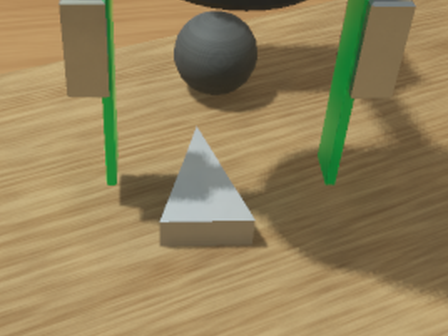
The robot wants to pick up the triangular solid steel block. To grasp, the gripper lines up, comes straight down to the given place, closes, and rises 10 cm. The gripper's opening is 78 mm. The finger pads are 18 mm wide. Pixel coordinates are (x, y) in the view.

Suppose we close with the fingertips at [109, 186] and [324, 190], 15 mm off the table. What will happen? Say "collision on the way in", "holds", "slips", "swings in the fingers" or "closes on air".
closes on air
